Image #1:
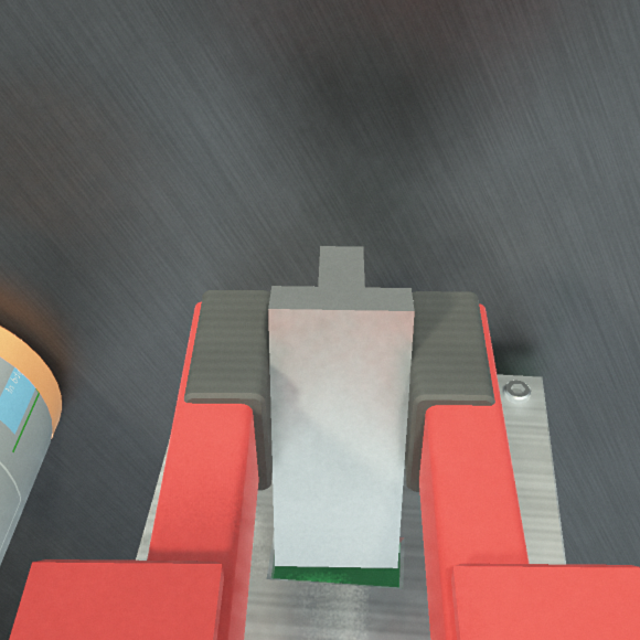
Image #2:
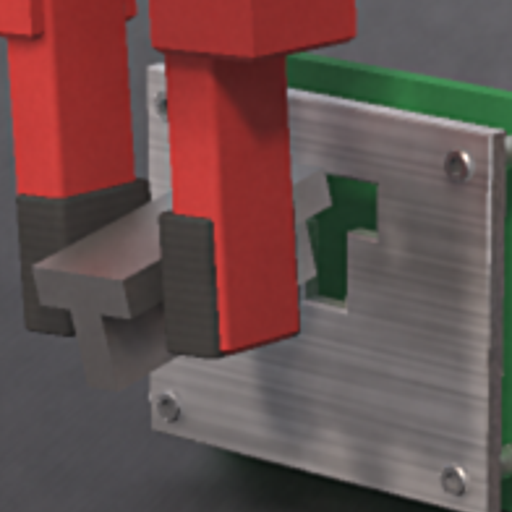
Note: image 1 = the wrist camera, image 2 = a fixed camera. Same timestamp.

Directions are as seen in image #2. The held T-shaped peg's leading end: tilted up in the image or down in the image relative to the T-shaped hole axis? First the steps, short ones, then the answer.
Leading end at [290, 217]
30 mm back along its center line: [159, 291]
If it were straight, that would be at [156, 252]
The difference has a component of 39.2 px down in the image
At about 6.68 px/mm, that's 39.2 / 6.68 = 5.9 mm
Its tail end leans asin(5.9 / 30) = 11° that way, so its leading end points up in the image
Answer: Up
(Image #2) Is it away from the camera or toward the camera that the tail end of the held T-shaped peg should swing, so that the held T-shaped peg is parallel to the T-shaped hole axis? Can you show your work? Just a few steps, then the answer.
If it were straight, the held T-shaped peg would be seen about 44° from end-on
It's seen about 49° from end-on
Its tail end leans 49 - 44 = 5° away from the camera, so its leading end points toward the camera
Answer: Toward
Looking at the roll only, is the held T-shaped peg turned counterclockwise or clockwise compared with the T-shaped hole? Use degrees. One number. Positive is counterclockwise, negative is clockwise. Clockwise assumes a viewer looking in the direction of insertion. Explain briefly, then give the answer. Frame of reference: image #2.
Across its leading end, its midline runs from [278, 161] to [301, 272]
Matched to the T-shaped hole, that would run from [281, 162] to [298, 272]
So it's rolled about 4° counterclockwise
Answer: 4
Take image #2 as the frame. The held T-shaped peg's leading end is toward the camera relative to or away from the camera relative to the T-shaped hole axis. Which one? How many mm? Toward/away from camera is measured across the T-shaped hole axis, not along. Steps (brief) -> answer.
Image #2: leading end at [290, 217], T-shaped hole at [323, 240]
Image #1: leading end at [336, 523], T-shaped hole at [339, 526]
Let g be the gap along the axis, d the offset away from image #2's camera, and s the offset downward in image #2
s ≈ -4.7 mm
In image #2 it looks 4.1 mm out along the axis: 0.69 g + 0.73 d = 4.1
In image #1 it looks -0.5 mm across the axis (right is positive): 0.96 d - 0.28 s = -0.5
Solving: g = 7.9 mm, d = -1.9 mm
Answer: 1.9 mm toward
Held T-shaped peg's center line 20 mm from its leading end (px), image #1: [338, 424]
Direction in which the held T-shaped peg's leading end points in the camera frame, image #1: [-0.01, 0.87, 0.49]
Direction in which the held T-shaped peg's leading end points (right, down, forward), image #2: [0.58, -0.41, 0.71]
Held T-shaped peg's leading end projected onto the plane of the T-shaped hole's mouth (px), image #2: [324, 208]
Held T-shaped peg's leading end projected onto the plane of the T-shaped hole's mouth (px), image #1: [336, 551]
